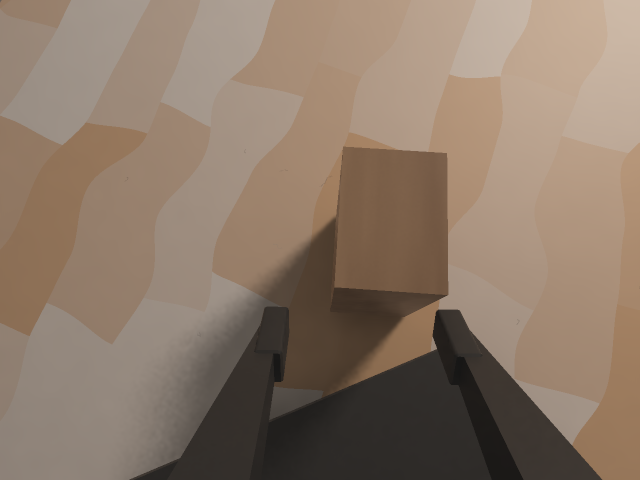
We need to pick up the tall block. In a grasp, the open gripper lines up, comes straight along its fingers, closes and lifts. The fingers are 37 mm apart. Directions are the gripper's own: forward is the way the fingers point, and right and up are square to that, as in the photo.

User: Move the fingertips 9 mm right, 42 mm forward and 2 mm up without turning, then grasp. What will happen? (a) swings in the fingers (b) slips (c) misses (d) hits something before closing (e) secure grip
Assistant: e
